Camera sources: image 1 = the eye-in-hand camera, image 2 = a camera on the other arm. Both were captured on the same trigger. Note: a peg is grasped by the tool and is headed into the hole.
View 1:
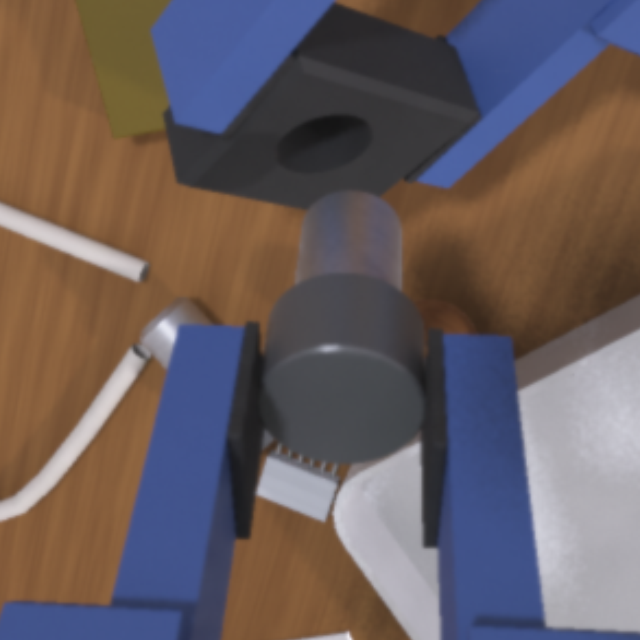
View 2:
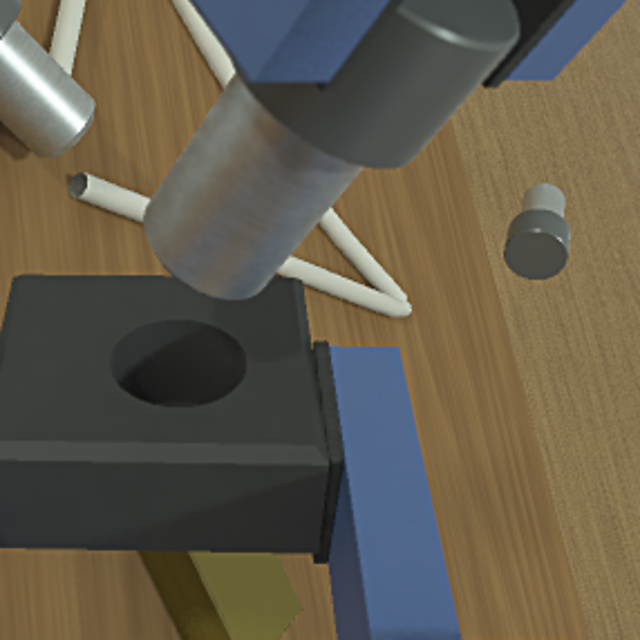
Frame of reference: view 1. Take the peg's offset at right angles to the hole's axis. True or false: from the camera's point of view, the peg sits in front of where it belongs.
True

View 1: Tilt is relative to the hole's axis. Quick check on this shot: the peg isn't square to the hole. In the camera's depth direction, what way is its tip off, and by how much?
Away from the camera, 27°

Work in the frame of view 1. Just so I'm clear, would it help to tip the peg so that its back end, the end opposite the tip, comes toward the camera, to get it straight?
No

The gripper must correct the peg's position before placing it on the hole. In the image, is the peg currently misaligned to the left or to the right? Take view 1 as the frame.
To the right

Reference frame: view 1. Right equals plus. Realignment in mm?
-0.9 mm

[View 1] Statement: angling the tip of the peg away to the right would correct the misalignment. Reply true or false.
false

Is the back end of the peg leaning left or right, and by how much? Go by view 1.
Left, 12°
